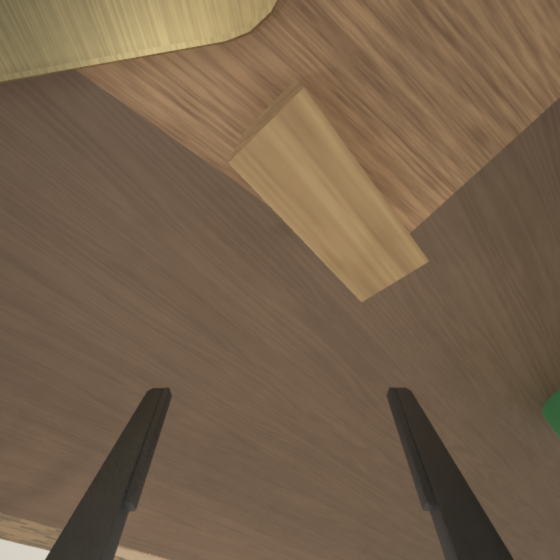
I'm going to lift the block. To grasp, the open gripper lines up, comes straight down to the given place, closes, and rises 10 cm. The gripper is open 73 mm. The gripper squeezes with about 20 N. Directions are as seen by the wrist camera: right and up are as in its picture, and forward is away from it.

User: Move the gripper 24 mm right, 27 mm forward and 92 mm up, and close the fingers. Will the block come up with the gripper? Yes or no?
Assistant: No
